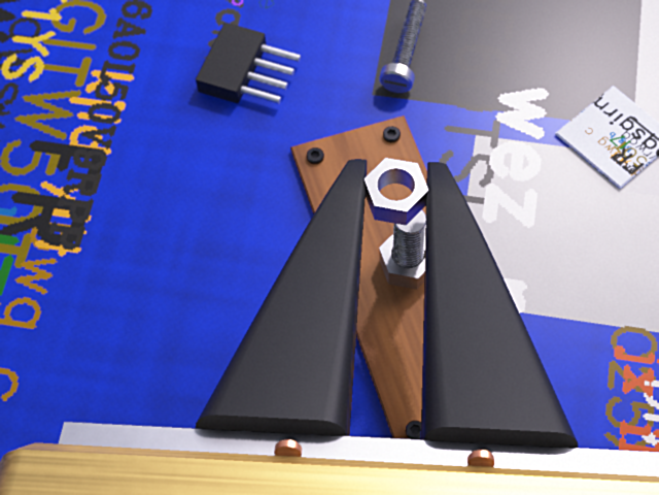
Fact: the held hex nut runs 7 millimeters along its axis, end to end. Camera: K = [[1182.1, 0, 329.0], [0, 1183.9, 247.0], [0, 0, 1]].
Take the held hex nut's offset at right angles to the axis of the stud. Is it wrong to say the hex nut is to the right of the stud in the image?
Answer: Yes

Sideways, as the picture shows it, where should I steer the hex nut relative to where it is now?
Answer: Further right

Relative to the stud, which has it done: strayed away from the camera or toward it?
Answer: toward

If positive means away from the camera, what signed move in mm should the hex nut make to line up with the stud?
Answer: +1 mm
